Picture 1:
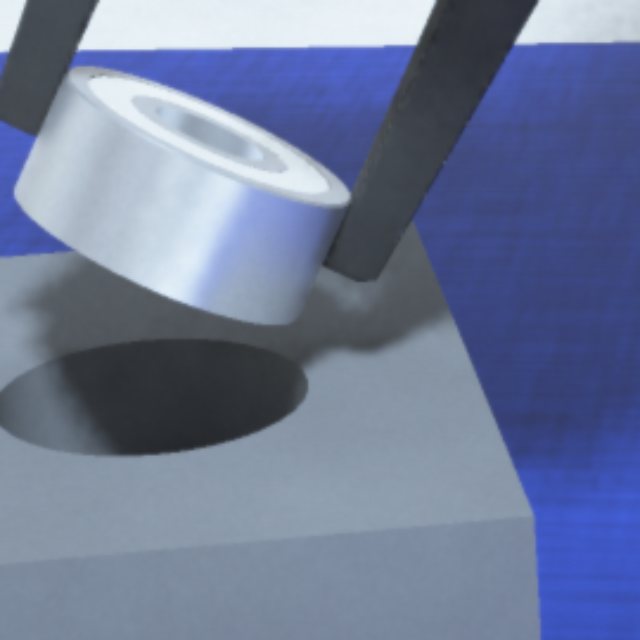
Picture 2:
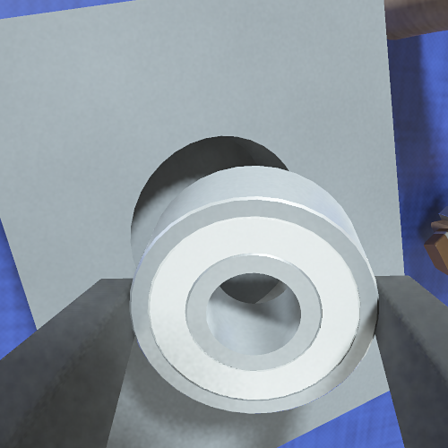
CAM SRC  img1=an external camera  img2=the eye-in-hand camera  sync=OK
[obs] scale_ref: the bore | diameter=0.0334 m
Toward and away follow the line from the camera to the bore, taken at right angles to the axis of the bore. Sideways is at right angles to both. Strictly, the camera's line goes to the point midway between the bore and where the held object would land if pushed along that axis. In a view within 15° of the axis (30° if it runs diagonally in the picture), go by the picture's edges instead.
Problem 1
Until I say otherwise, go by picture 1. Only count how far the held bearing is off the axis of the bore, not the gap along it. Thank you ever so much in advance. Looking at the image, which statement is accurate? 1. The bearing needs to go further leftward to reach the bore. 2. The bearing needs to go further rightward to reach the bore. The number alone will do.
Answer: 1
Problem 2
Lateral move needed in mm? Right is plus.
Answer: -2 mm
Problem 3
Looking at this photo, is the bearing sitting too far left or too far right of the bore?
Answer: It's sitting too far right.
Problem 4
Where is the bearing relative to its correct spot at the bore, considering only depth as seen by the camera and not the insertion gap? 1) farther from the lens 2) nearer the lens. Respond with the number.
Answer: 1
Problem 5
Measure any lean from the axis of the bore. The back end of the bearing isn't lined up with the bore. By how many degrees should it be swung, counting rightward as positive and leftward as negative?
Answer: -28.2°
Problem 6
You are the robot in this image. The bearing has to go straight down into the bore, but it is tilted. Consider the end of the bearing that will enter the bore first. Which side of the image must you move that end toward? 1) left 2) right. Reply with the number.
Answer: 2
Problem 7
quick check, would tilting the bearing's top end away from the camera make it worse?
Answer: yes
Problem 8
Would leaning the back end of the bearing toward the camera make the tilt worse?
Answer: No
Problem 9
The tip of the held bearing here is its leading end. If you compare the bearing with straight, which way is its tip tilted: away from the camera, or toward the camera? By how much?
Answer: Toward the camera, 3.1 degrees
